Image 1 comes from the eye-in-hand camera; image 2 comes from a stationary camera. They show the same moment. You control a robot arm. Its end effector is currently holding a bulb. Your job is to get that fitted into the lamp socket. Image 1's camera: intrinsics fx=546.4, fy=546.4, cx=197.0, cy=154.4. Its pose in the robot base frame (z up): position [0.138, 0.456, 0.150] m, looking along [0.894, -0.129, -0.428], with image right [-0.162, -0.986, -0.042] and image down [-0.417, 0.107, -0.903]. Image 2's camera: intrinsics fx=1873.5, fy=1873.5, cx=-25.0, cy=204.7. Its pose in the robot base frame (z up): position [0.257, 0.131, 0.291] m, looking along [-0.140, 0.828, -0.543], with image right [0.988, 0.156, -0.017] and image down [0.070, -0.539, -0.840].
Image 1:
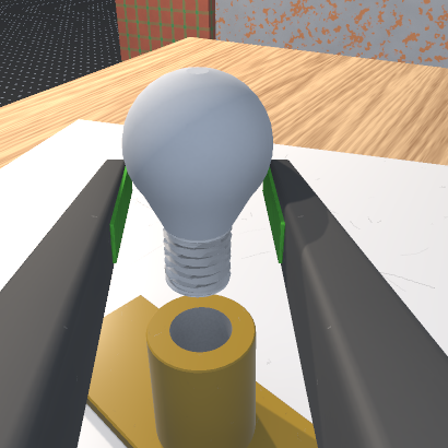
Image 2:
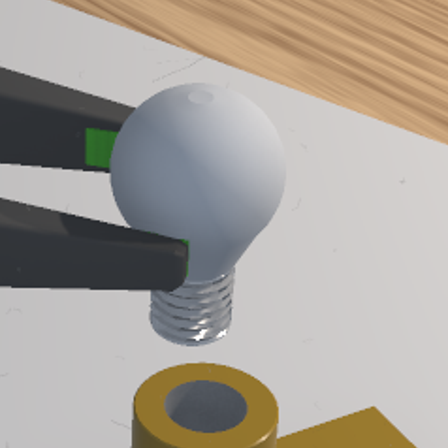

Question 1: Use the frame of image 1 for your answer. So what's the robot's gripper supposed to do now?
Tilt the bulb's top 2° left, pivoting on its leading end. Move the bulb 0.4 cm to the far side. Then guide it straight in.
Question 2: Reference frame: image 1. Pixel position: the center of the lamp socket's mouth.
(200, 328)
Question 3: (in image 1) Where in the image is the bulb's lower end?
(197, 277)
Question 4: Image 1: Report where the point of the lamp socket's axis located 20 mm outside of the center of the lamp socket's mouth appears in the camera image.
(197, 270)
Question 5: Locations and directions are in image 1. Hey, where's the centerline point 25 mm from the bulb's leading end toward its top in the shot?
(197, 191)
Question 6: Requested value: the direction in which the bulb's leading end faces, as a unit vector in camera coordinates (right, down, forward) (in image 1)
[0.00, 0.90, 0.43]
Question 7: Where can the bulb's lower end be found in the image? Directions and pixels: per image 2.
(190, 322)
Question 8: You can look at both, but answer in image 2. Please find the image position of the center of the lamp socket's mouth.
(205, 406)
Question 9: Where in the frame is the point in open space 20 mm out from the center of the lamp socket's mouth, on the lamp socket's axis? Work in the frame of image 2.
(210, 329)
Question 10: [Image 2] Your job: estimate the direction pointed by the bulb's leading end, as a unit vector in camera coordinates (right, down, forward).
[0.03, 0.82, 0.58]
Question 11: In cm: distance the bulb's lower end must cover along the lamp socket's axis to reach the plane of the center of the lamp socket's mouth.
2.1 cm
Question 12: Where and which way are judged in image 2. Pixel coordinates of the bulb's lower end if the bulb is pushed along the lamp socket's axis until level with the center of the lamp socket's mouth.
(185, 402)
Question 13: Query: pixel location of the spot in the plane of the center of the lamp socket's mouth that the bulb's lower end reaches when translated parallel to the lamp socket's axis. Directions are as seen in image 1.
(200, 339)
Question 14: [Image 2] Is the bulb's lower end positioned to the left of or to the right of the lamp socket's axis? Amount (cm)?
0.4 cm left
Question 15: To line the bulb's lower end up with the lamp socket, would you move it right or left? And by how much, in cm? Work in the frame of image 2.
0.4 cm right
